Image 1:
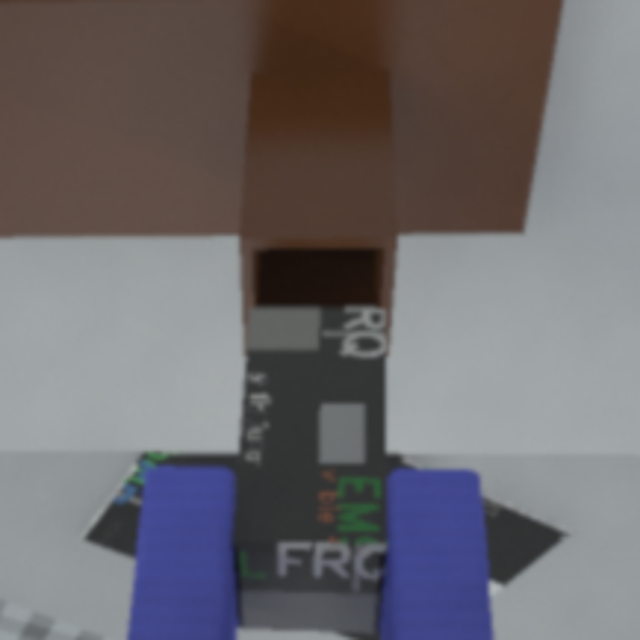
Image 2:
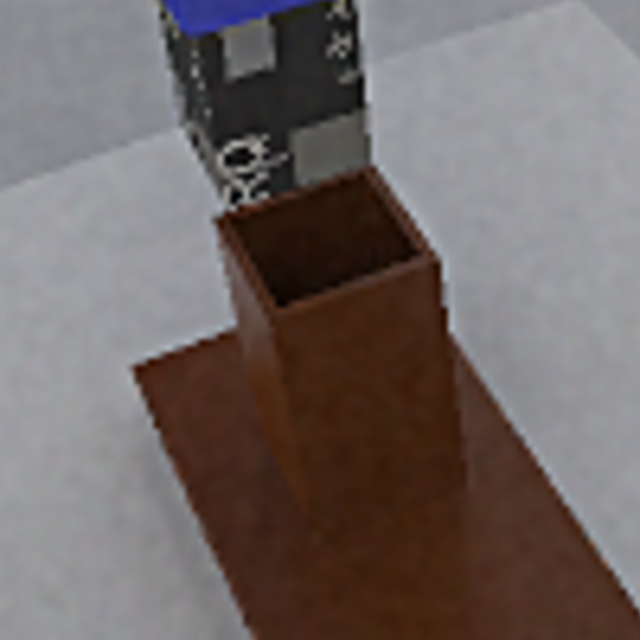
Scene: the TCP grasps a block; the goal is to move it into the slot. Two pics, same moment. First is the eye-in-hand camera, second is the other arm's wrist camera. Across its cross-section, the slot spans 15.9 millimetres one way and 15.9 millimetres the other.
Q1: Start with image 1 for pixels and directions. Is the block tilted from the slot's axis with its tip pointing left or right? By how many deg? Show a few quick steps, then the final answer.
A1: Tip at (316, 352)
30 mm back along its center line: (309, 560)
If it were straight, that would be at (314, 555)
The difference has a component of 4.7 px left
At about 9.84 px/mm, that's 4.7 / 9.84 = 0.5 mm
Its back end leans asin(0.5 / 30) = 1° that way, so its tip points right
Answer: right, 1°
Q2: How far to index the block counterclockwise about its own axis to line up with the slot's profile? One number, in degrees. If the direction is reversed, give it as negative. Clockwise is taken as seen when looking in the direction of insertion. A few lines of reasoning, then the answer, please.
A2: Across its tip, its midline runs from (258, 352) to (374, 353)
Matched to the slot, that would run from (258, 352) to (374, 353)
So it's rolled about 0°
Answer: 0
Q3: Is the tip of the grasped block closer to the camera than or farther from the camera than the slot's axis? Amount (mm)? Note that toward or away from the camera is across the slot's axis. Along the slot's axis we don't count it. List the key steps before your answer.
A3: Image 1: tip at (316, 352), slot at (317, 299)
Image 2: tip at (275, 149), slot at (322, 237)
Let g be the gap along the axis, d the offset away from image 1's camera, and s the offset to the right in image 1
s ≈ 0.0 mm
In image 1 it looks 6.0 mm out along the axis: 0.65 g + 0.76 d = 6.0
In image 2 it looks -3.1 mm across the axis (right is positive): 0.97 d - 0.25 s = -3.1
Solving: g = 13.0 mm, d = -3.2 mm
Answer: closer, 3.2 mm
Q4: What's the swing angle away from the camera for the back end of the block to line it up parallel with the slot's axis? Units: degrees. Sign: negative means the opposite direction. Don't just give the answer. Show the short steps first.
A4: If it were straight, the block would be seen about 43° from end-on
It's seen about 44° from end-on
Its back end leans 44 - 43 = 1° farther from the camera, so its tip points closer to the camera
Answer: -1
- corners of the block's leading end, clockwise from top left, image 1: (257, 308), (377, 309), (372, 394), (259, 392)
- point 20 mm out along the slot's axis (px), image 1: (316, 415)
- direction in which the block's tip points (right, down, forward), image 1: [0.07, -0.81, 0.59]
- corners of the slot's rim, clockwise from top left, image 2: (228, 220), (364, 172), (422, 256), (277, 308)
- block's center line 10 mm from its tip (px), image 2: (263, 67)
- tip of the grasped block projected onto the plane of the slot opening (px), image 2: (294, 248)
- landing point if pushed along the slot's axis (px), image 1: (317, 279)
